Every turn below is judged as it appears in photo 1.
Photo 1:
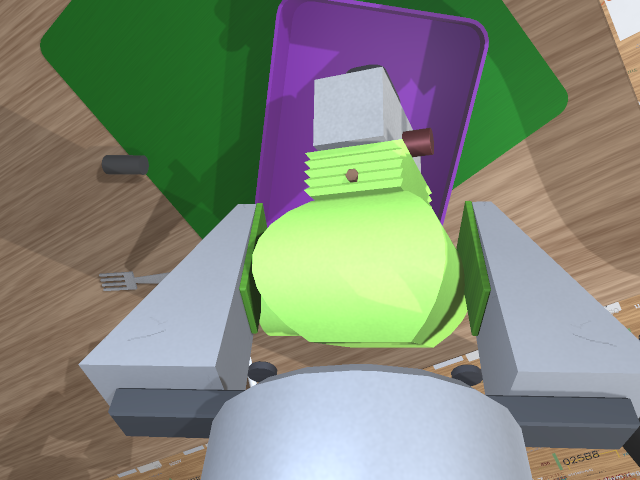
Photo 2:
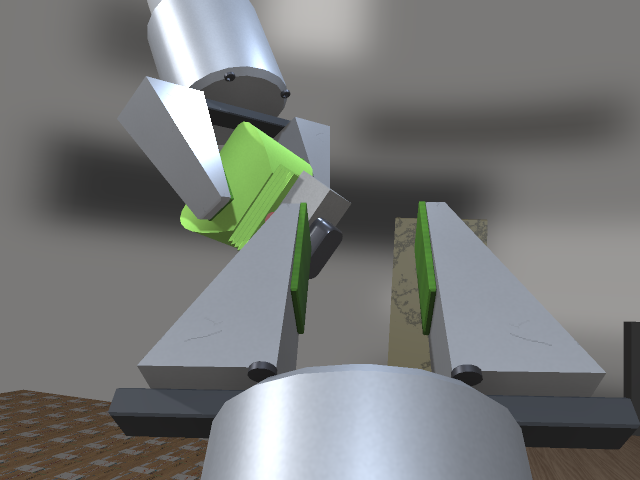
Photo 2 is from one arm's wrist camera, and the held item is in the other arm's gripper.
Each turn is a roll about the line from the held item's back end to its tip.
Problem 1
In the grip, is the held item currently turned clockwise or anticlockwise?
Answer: Anticlockwise

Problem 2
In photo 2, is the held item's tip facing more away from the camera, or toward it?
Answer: Toward
